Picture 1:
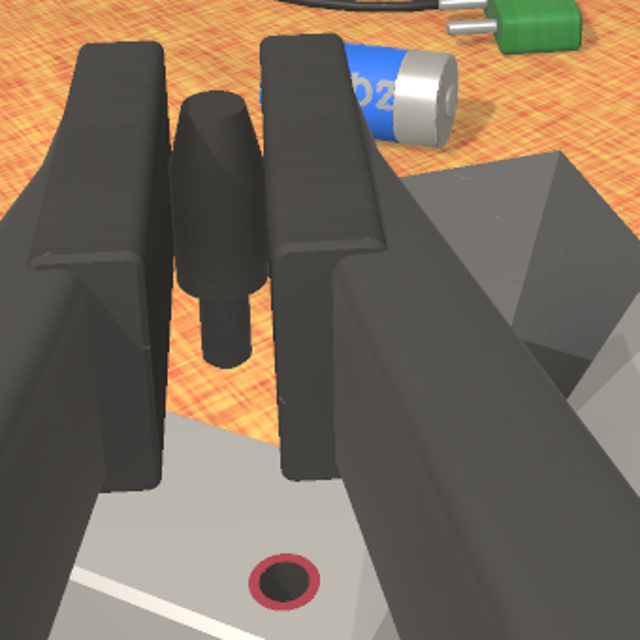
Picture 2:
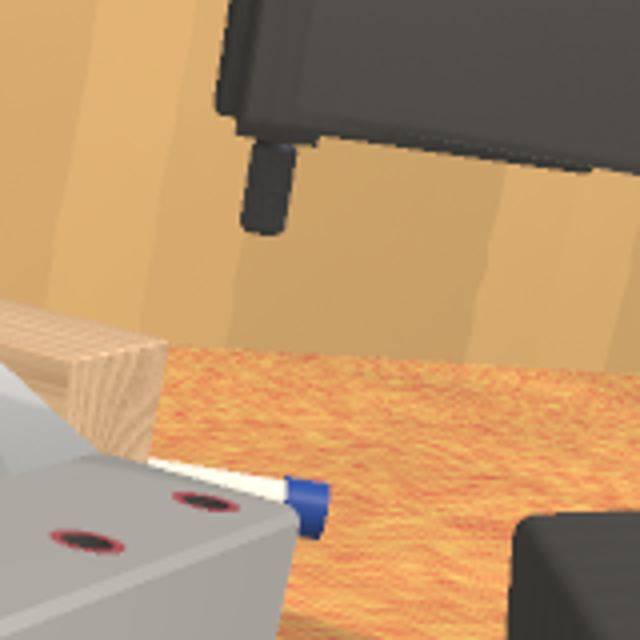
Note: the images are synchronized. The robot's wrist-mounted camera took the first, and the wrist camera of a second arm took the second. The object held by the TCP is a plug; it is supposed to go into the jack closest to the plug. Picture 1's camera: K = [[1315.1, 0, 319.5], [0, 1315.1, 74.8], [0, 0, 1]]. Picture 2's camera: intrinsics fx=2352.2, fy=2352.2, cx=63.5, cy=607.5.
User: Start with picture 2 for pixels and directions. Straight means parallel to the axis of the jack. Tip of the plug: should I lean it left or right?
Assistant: Left.

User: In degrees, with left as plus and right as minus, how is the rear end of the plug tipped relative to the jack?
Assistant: +2°

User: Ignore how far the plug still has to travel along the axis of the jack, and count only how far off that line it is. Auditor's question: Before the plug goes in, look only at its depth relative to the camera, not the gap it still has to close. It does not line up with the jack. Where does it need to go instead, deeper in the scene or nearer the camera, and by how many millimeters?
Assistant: Deeper in the scene, 4.4 mm

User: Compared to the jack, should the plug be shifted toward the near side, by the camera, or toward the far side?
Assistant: Toward the far side, 4.4 mm.
